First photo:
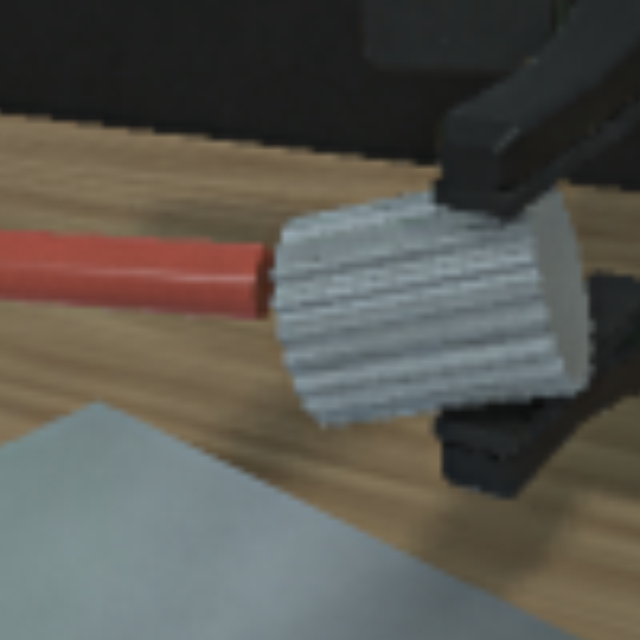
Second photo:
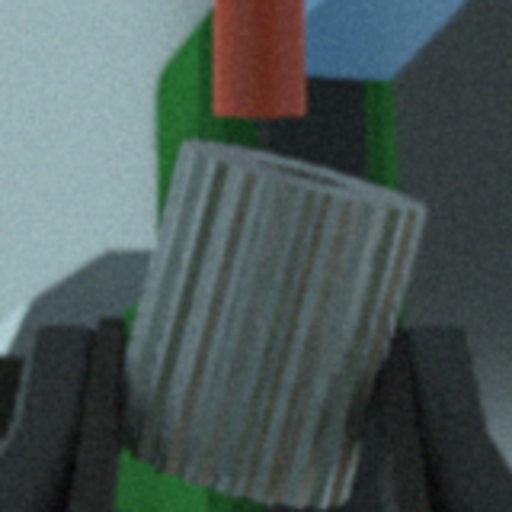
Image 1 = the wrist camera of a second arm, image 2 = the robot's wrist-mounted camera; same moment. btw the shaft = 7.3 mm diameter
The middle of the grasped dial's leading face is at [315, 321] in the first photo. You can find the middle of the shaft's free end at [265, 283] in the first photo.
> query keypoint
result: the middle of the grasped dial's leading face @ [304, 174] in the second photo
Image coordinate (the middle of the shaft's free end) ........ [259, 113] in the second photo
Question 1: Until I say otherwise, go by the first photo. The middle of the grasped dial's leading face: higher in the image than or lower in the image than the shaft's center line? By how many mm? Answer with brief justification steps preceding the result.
Leading end at [315, 321], shaft at [265, 283]
Gap along the axis ≈ 4.8 mm
Pushed straight on, it lands at [267, 317]
Its miss has a component of 34.2 px toward the bottom of the picture
Scale that way ≈ 10.46 px/mm
Offset = 34.2 / 10.46 = 3.3 mm
Answer: 3.3 mm lower
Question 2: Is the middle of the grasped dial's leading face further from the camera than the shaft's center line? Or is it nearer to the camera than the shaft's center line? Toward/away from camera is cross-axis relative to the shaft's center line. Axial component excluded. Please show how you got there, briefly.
The first photo: leading end at [315, 321], shaft at [265, 283]
The second photo: leading end at [304, 174], shaft at [259, 113]
Let g be the gap along the axis, d the offset away from the first photo's camera, and s the offset downward in the first photo
s ≈ 3.3 mm
In the first photo it looks 5.1 mm out along the axis: 0.96 g + 0.28 d = 5.1
In the second photo it looks 3.6 mm across the axis (right is positive): 0.44 d + 0.9 s = 3.6
Solving: g = 4.9 mm, d = 1.4 mm
Answer: Further
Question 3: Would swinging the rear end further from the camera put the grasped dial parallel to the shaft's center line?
Yes
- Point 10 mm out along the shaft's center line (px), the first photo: [367, 290]
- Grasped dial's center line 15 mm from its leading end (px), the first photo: [467, 295]
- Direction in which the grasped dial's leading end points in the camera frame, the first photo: [-0.90, 0.17, 0.40]
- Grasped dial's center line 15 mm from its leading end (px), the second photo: [255, 356]
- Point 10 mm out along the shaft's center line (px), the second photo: [259, 239]
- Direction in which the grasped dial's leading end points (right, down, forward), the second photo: [0.26, -0.96, -0.04]
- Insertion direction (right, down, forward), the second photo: [0.00, -1.00, -0.03]
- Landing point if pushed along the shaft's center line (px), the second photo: [304, 113]
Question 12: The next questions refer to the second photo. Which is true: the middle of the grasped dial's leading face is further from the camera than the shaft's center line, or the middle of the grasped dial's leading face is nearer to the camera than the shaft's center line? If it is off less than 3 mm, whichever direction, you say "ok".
ok
